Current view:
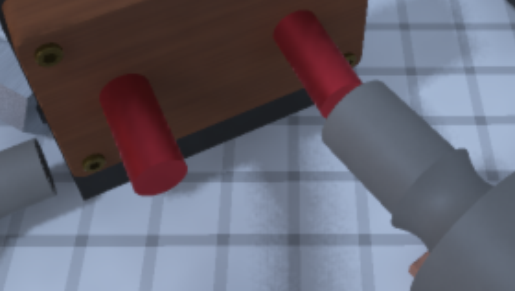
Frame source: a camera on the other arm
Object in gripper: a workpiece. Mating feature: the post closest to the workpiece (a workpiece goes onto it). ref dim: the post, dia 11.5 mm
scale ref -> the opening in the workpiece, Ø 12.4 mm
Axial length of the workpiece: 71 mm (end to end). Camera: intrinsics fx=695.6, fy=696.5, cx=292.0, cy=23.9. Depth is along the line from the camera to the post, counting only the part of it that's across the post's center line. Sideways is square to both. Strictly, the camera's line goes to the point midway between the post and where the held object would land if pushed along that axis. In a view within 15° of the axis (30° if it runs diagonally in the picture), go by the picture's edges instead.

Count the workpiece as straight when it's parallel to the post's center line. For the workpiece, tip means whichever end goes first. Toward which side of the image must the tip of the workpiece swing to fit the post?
Right

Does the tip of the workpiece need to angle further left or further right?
Further right

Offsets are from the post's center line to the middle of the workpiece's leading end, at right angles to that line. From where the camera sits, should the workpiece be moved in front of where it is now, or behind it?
behind
